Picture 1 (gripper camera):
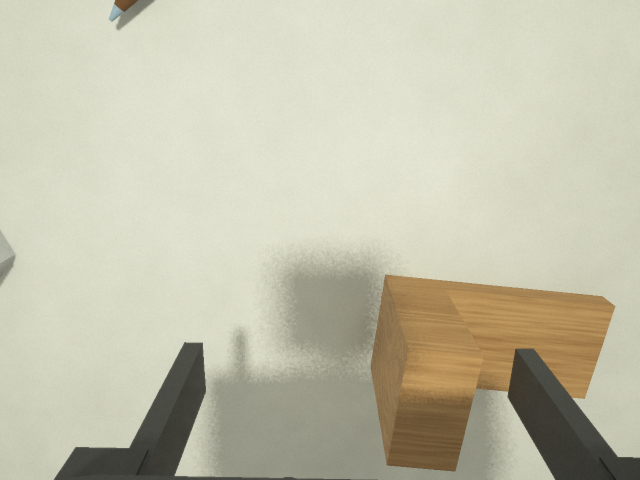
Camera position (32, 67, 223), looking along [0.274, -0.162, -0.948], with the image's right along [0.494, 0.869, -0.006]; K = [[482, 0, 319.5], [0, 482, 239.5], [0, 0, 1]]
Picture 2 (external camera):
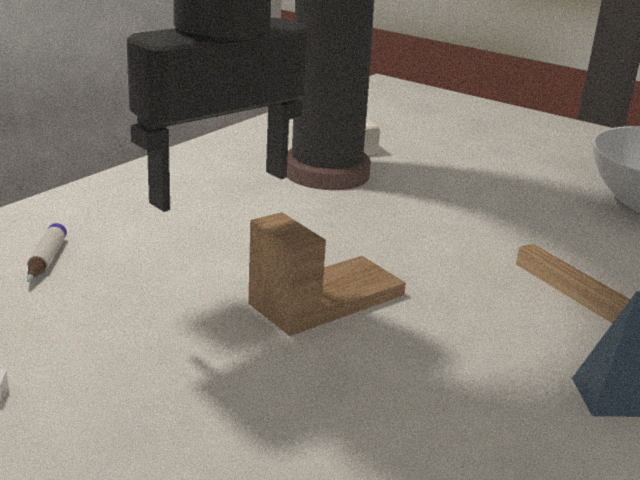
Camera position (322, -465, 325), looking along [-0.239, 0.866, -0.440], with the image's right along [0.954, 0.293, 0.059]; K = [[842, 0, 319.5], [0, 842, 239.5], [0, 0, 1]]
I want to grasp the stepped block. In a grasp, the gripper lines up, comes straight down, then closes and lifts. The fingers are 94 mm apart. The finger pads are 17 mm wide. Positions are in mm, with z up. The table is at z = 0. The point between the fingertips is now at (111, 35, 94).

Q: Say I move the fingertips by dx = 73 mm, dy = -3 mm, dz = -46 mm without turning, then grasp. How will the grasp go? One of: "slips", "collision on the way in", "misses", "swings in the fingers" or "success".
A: success

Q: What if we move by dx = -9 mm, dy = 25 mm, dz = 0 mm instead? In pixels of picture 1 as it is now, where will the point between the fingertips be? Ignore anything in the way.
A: (417, 309)
